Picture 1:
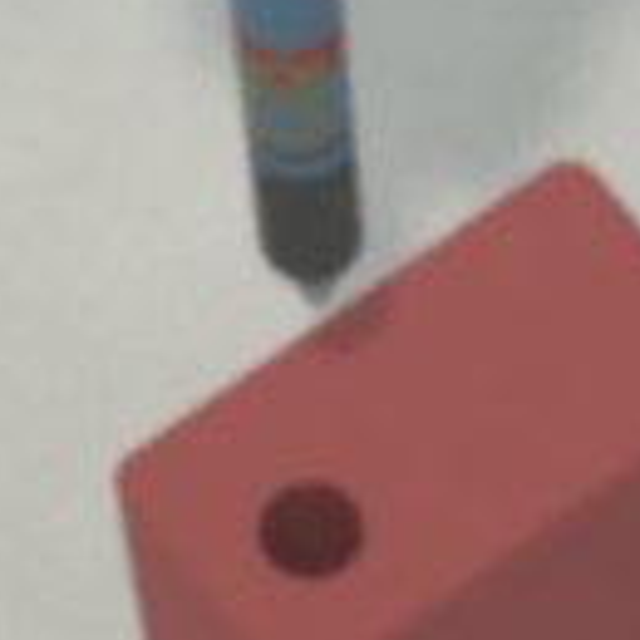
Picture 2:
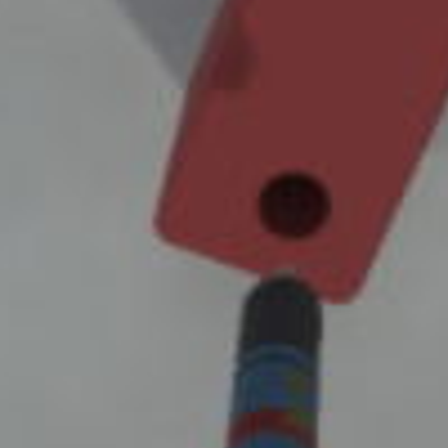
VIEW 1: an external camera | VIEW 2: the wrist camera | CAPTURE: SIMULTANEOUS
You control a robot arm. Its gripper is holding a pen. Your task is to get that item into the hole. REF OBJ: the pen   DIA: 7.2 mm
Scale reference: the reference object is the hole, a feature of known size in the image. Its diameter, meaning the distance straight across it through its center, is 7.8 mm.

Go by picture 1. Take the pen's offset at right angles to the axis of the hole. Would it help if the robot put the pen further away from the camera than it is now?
No
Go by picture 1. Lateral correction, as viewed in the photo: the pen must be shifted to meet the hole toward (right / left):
Left
